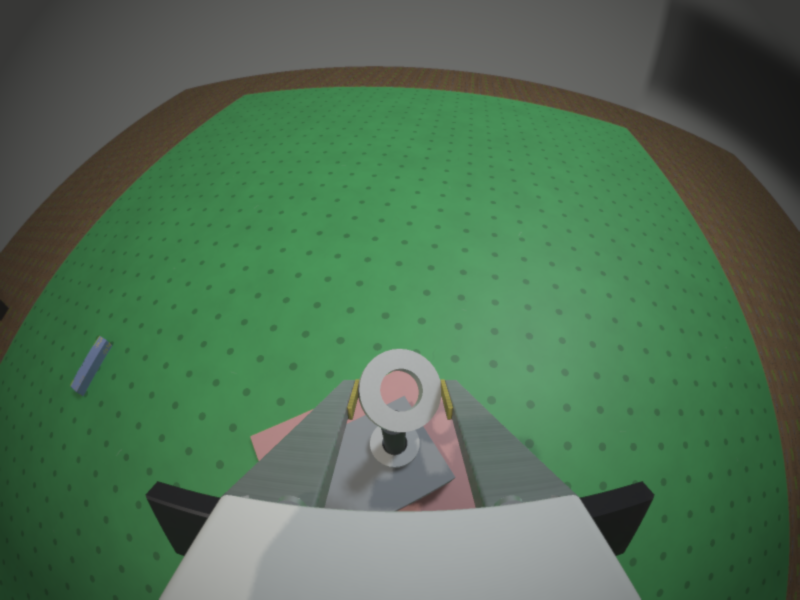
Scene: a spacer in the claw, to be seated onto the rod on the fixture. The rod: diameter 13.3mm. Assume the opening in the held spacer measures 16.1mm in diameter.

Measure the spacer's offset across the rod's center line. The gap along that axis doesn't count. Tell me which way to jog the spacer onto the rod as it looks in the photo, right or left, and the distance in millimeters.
Left, 3 millimeters

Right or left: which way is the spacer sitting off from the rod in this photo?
right

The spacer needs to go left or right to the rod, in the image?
Left

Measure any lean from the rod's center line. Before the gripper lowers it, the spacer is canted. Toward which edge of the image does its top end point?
Right

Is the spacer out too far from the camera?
No

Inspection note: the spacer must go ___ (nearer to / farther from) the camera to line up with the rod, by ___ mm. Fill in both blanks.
Farther from, 2 mm

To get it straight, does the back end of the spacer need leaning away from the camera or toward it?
Away from the camera

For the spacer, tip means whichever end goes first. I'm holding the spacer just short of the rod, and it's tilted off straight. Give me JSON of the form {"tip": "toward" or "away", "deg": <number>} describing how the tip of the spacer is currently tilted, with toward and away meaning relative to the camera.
{"tip": "away", "deg": 17}

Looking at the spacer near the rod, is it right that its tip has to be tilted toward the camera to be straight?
Yes
